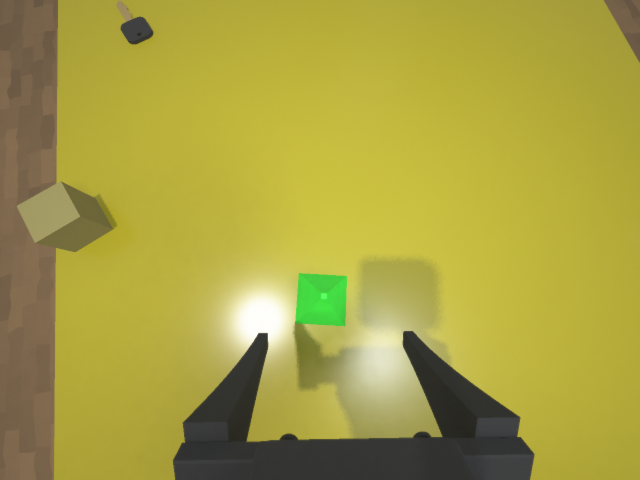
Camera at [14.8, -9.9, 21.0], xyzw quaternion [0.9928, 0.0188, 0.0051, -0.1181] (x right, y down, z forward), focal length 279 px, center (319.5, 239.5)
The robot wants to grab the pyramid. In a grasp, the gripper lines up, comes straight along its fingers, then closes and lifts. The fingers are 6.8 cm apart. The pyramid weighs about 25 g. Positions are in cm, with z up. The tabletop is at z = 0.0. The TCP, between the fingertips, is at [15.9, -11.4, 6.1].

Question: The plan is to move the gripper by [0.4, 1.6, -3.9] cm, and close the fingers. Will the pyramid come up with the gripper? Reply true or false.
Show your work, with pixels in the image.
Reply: Open fingertips: [285, 307] and [389, 306]
Their height above the table: 2.2 cm
Way in: clear.
The fingers overlap it by 1.4 cm from their tips.
Width at the pads: 2.4 cm
Once gripped, the pads press on it about 15° from head-on.
Weight: about 25 g
Center of mass: [322, 298]
The pads can hold that.
Answer: true

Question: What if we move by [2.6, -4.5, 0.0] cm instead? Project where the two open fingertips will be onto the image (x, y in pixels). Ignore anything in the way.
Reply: [316, 443] and [462, 441]

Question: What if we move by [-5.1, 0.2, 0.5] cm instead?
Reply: [161, 333] and [301, 331]
